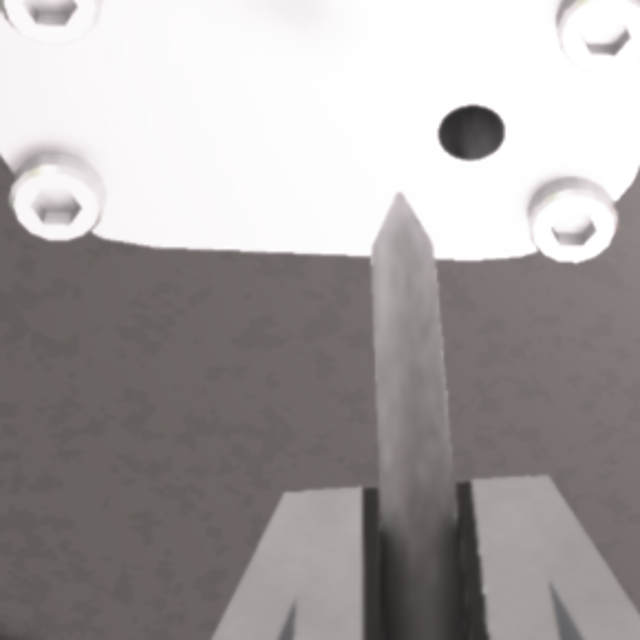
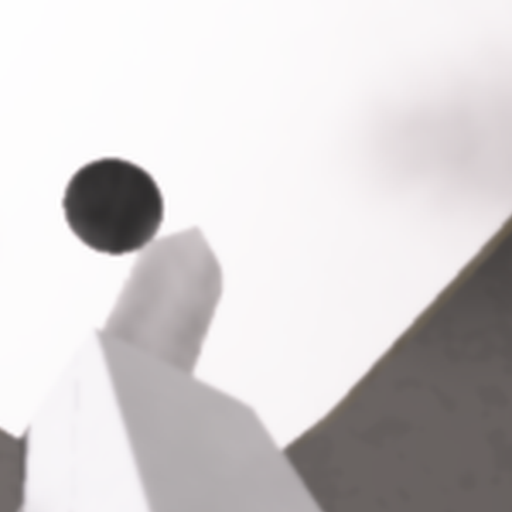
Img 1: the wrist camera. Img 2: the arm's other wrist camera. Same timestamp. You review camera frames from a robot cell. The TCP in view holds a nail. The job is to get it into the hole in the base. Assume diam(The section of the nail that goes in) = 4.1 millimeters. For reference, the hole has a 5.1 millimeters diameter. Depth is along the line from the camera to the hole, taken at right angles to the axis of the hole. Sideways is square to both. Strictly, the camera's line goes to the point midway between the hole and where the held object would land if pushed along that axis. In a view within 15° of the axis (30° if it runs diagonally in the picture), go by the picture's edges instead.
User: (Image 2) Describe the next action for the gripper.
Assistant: Move the nail 4.1 mm to the left and 5.0 mm away from the viewer. Then push it straight in.
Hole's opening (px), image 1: (471, 133)
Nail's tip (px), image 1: (399, 194)
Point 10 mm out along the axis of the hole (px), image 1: (481, 214)
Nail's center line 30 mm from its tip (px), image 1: (418, 516)
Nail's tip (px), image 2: (196, 232)
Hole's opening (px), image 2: (113, 206)
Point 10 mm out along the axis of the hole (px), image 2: (78, 276)
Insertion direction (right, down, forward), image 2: [0.14, -0.27, 0.95]
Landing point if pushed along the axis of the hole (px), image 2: (228, 153)
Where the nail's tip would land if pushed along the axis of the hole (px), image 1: (393, 99)
